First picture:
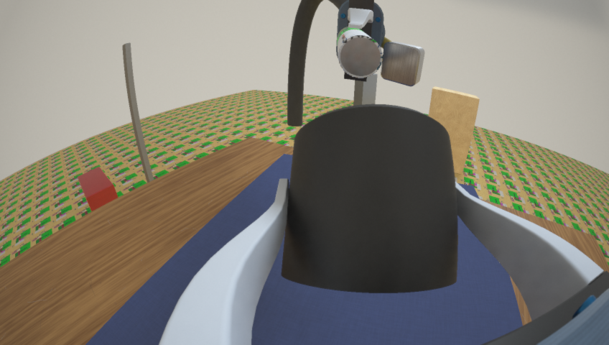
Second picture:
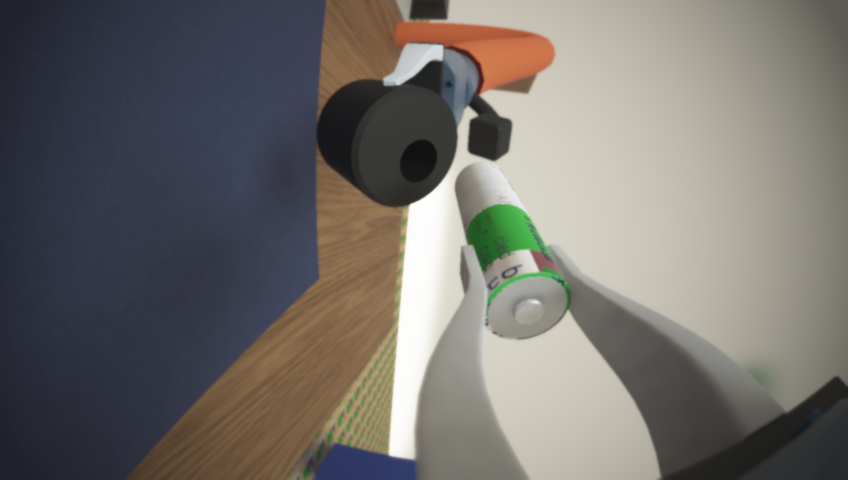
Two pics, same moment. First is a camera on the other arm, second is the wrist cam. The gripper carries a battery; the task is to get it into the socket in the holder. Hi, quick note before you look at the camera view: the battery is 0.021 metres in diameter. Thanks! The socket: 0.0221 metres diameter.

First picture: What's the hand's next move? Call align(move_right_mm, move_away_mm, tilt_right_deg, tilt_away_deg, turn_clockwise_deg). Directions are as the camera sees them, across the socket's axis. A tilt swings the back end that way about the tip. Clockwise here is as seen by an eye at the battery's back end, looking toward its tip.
align(-2.5, -0.1, 4, -34, 0)
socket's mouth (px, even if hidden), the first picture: (357, 138)
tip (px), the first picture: (360, 57)
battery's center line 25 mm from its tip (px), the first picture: (356, 49)
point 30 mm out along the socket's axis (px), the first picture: (356, 77)
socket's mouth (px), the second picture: (419, 161)
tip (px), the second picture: (480, 186)
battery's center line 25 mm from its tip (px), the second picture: (492, 215)
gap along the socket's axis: 43 mm
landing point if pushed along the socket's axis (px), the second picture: (419, 156)
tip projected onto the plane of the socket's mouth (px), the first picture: (364, 138)
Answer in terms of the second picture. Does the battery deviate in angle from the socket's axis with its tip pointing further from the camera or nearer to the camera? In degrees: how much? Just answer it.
30.7° further
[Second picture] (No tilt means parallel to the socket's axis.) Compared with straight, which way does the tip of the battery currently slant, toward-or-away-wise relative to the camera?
Away from the camera
